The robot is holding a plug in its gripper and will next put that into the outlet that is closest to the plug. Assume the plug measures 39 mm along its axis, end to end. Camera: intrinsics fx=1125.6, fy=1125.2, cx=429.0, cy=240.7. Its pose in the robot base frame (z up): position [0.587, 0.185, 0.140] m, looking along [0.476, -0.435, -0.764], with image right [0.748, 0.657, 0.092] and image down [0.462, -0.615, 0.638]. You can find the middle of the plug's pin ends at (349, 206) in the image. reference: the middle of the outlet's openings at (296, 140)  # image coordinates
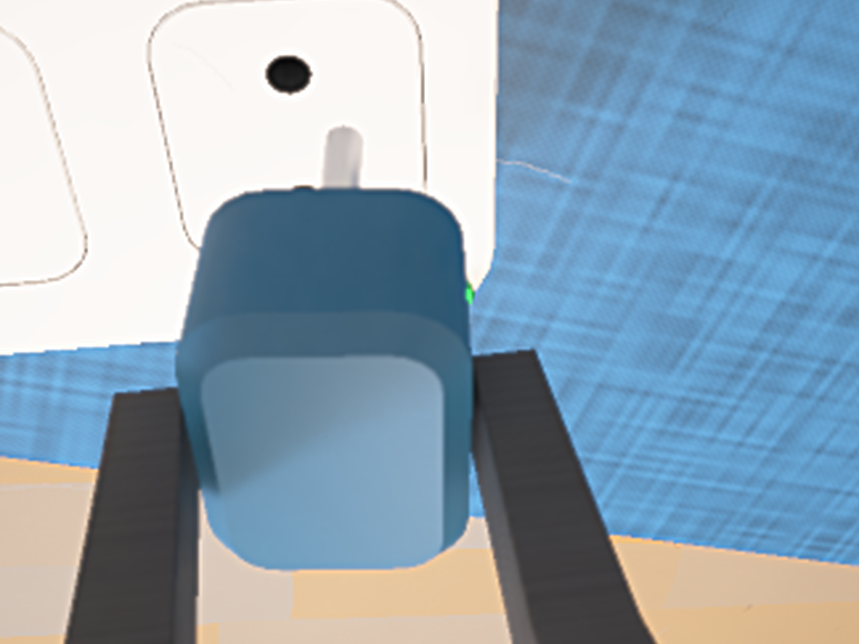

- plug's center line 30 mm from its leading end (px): (335, 399)
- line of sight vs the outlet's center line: 35 deg
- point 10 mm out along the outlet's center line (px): (296, 189)
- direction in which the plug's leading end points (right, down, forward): [-0.01, -0.64, 0.77]
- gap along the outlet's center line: 12 mm
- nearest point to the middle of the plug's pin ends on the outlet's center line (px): (296, 200)
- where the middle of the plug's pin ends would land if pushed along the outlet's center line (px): (345, 146)
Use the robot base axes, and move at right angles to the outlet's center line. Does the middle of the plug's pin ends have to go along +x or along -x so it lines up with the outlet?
-x
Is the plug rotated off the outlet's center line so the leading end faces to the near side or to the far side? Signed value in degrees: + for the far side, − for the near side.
0
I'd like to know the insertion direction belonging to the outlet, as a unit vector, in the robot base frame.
[0.00, 0.00, -1.00]
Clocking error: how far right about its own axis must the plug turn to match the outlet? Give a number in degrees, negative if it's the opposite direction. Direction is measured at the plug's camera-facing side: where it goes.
-1
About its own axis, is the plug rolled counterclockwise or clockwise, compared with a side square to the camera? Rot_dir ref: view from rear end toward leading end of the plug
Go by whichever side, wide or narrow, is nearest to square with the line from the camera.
counterclockwise
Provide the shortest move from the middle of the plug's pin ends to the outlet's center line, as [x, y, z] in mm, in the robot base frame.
[-5.3, -3.0, 0.0]
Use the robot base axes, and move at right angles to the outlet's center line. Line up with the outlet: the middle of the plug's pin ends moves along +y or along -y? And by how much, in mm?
-y, 3 mm
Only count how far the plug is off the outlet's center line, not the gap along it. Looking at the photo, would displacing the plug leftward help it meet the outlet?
Yes
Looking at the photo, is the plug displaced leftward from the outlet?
No
